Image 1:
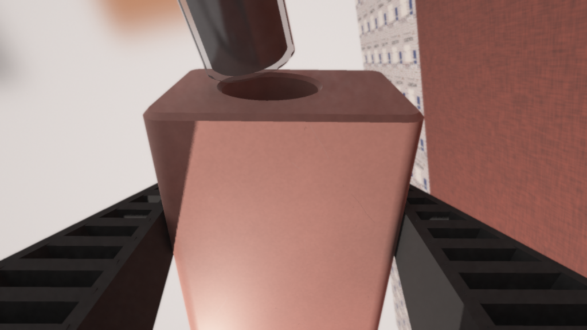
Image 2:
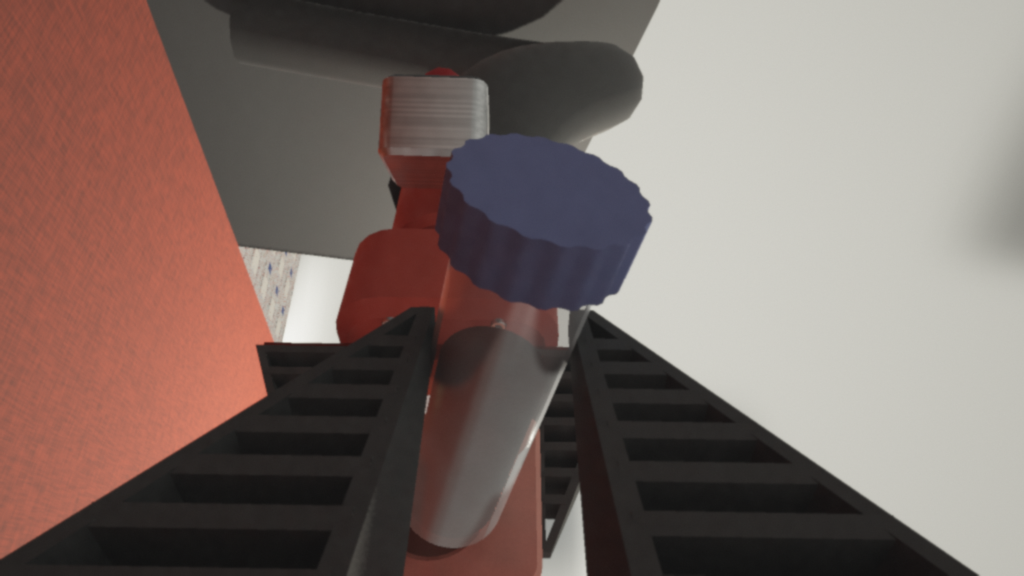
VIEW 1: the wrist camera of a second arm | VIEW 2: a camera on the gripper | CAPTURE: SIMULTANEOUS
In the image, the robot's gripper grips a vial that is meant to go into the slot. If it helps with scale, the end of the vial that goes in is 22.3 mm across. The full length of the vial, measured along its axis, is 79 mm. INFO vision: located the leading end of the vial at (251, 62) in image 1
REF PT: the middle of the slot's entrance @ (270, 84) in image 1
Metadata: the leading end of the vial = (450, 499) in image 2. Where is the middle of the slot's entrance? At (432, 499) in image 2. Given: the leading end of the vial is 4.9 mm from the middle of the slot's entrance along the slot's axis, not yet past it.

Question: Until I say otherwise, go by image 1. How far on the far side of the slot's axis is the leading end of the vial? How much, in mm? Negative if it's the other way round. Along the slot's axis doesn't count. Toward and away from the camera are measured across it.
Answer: 2.1
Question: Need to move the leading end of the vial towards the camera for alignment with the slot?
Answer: Yes
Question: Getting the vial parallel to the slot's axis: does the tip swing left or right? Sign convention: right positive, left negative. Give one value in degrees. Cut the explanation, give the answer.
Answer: -13.5
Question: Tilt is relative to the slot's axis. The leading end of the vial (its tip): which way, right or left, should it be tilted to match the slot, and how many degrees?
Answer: Left, 13.5°
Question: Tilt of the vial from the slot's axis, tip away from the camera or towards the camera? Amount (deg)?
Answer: Away, 10.1°
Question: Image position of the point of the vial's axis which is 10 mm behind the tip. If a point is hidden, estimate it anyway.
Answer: (238, 20)
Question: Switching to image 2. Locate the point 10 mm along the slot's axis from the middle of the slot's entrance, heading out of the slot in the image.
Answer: (428, 483)
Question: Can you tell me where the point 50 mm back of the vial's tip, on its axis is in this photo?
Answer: (501, 340)
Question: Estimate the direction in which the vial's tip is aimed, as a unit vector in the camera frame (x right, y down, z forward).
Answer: [-0.23, 0.74, 0.63]
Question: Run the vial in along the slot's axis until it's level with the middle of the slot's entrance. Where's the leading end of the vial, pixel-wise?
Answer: (452, 507)
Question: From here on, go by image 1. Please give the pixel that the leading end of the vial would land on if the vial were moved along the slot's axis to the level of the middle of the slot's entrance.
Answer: (252, 82)
